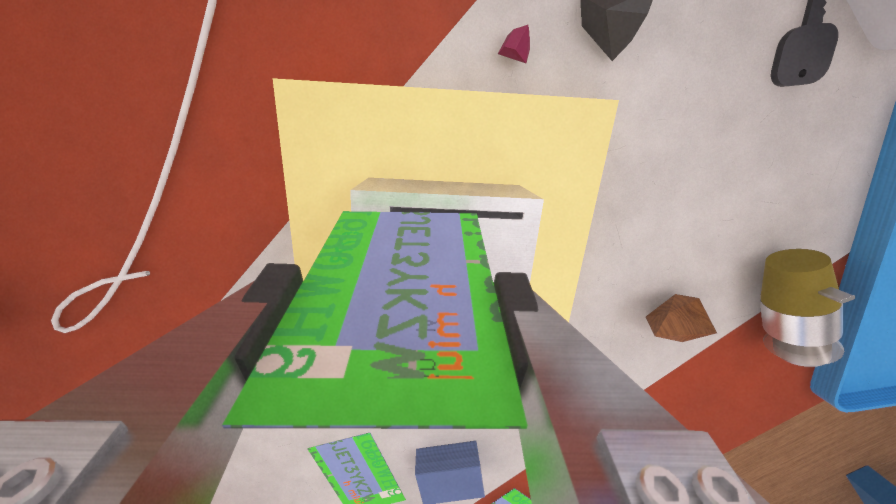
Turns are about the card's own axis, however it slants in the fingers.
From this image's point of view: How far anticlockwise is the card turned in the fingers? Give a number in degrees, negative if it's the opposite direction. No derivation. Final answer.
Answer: 2
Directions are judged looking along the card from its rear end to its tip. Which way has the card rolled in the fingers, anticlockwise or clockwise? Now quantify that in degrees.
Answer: 2° anticlockwise
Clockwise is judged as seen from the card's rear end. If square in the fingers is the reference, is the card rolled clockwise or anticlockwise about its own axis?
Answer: anticlockwise
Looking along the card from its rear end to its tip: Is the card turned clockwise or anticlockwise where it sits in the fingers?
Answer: anticlockwise
